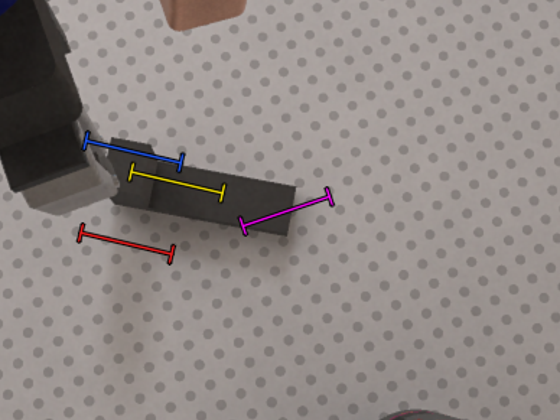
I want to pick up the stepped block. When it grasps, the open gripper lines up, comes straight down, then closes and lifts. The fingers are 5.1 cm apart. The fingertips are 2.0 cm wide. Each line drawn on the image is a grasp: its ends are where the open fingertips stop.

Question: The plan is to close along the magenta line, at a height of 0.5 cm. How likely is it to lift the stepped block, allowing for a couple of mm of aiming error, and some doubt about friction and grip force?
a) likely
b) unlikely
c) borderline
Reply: b
